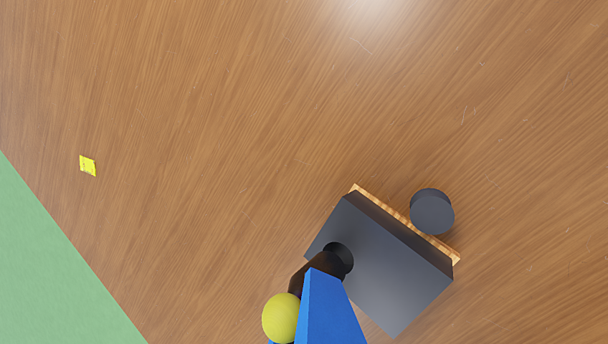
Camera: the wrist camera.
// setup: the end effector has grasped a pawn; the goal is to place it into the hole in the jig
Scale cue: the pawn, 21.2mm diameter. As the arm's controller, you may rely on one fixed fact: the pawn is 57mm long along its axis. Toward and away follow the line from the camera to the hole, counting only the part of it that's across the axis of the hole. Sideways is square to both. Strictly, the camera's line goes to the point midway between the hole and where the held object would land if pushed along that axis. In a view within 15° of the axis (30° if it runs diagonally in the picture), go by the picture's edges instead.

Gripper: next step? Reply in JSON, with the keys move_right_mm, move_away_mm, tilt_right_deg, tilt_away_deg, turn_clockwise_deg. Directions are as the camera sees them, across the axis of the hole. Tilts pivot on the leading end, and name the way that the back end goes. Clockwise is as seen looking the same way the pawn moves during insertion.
{"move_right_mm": -0.1, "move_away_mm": 0.0, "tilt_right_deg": 0, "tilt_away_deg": 0, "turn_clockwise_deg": 0}
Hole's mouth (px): x=337, y=258
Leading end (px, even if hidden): x=329, y=267
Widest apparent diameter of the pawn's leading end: 36 px
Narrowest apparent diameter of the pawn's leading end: 28 px
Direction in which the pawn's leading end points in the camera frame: [0.49, -0.11, 0.86]
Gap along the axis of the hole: 12.9 mm
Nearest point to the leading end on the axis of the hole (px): x=329, y=267
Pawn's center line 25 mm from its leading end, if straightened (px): x=309, y=289
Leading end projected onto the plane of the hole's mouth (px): x=337, y=258
